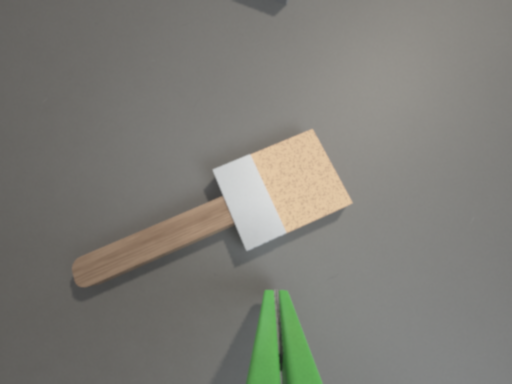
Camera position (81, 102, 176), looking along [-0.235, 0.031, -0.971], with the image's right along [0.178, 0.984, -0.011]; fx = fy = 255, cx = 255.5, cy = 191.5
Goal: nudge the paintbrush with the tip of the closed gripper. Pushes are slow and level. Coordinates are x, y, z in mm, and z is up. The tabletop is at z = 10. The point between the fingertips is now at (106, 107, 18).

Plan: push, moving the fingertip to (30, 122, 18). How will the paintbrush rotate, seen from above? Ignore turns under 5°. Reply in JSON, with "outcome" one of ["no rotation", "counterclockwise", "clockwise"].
{"outcome": "counterclockwise"}

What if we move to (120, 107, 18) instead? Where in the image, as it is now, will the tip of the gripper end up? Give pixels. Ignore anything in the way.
(280, 323)

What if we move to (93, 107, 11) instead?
(270, 271)

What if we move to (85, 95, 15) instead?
(248, 263)
